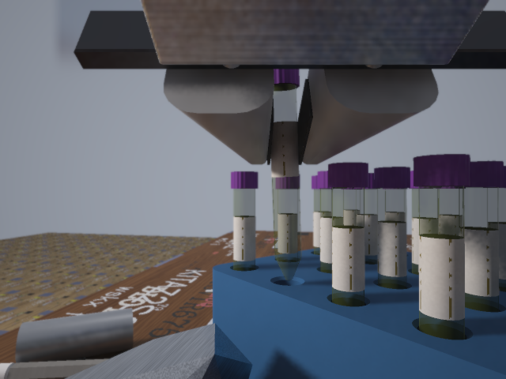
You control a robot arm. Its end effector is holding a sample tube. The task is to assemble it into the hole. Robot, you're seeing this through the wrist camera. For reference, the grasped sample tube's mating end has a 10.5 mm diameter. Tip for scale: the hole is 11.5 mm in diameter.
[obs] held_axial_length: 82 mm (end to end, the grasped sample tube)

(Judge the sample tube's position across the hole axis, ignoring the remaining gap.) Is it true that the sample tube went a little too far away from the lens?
No

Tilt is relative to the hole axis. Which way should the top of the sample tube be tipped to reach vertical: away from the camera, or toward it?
away

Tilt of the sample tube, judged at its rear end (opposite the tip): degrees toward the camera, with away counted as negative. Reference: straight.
5°

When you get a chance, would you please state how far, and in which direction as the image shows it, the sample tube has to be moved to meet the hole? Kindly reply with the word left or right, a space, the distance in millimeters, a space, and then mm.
left 0.6 mm

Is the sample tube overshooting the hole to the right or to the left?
right

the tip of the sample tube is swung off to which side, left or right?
right
